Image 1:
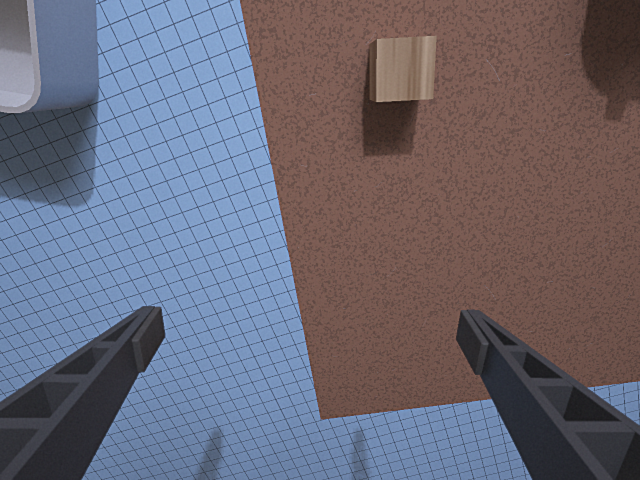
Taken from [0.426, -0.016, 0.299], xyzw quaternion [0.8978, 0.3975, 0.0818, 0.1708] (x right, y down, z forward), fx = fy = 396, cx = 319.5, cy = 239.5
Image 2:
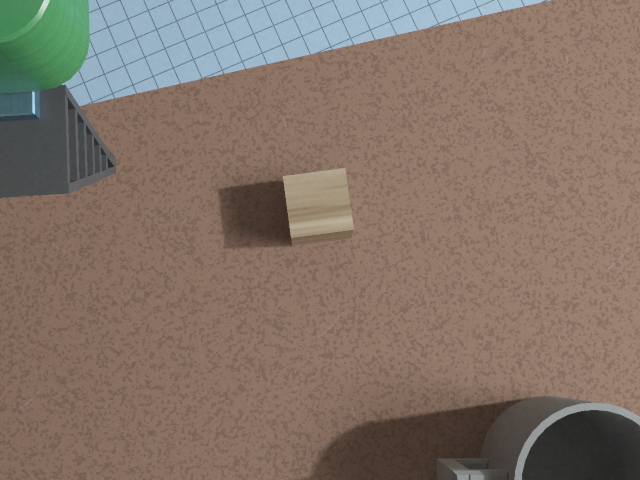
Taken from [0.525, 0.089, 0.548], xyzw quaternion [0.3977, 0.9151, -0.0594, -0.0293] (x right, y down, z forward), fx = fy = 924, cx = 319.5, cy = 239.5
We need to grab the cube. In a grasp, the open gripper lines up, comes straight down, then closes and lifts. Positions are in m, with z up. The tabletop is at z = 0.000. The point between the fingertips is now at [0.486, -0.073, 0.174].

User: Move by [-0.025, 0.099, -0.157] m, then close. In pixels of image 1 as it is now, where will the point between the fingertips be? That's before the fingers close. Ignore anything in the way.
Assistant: [399, 78]

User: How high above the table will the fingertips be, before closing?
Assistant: 0.017 m

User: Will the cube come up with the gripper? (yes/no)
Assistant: yes

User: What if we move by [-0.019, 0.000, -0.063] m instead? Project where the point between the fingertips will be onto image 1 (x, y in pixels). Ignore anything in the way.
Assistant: [287, 228]

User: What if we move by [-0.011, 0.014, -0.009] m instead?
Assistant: [318, 269]

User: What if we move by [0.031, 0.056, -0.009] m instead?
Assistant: [474, 276]

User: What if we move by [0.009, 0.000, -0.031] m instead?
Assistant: [325, 296]

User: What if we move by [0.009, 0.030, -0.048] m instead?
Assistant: [371, 241]

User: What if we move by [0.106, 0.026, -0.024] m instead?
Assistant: [497, 400]

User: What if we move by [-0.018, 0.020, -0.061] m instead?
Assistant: [317, 206]
